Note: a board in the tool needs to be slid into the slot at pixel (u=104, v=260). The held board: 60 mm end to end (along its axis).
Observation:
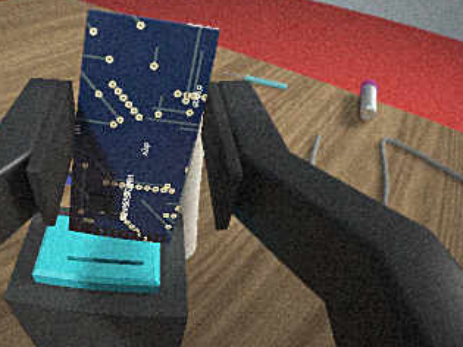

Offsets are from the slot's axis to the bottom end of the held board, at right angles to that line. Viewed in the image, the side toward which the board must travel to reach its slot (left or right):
Left
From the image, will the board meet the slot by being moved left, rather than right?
Yes
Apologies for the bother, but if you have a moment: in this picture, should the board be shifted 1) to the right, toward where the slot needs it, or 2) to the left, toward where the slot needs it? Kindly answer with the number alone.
2
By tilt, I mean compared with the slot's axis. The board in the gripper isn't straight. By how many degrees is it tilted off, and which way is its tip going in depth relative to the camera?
7°, tip toward the camera
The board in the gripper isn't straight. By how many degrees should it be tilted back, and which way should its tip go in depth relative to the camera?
7°, tip away from the camera
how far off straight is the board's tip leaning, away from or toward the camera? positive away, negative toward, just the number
-7°
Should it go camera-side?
No.
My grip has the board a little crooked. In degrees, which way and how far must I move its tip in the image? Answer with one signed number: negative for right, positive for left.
-10°
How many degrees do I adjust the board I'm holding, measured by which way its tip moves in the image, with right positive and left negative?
10°
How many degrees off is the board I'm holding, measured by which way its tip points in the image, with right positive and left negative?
-10°
